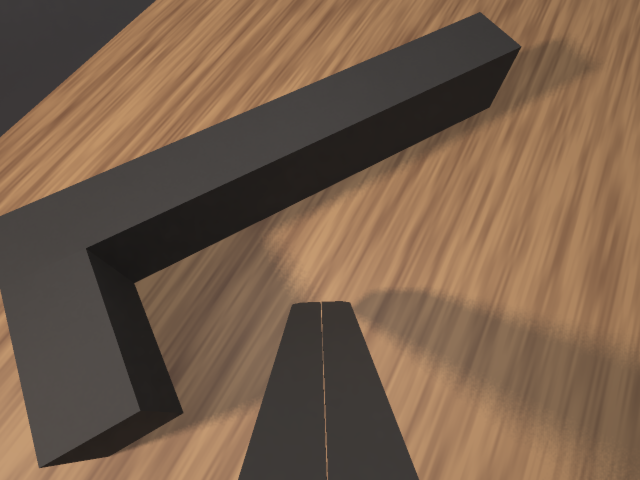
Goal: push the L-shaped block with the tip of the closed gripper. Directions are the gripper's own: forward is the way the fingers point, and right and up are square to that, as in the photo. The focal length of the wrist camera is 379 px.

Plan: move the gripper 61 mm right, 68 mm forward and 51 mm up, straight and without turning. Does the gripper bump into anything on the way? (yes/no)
yes

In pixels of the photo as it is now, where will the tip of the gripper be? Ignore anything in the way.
(482, 70)

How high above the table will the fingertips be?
11 mm
